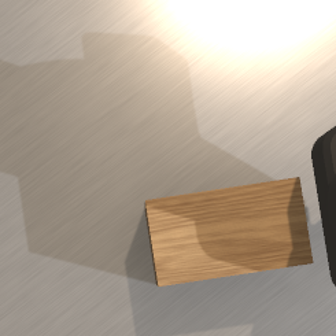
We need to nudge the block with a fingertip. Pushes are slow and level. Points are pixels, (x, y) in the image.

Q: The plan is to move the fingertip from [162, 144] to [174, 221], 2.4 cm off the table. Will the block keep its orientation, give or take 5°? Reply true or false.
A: false
